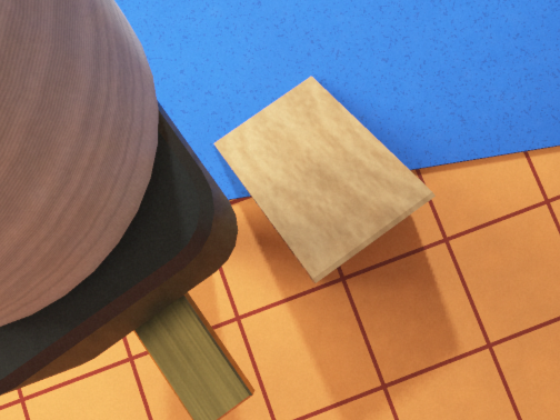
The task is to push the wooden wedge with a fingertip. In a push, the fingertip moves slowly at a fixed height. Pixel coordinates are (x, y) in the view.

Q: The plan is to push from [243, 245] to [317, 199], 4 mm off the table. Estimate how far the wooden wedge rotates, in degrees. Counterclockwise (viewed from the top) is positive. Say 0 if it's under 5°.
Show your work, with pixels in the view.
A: In the view, it goes mostly right.
The center of mass is at [328, 192]. Projected to the push's height, it's at [327, 196].
The push's line passes through the center of mass.
Pushing right, through the center of mass, slides it with almost no turn.
Answer: 0
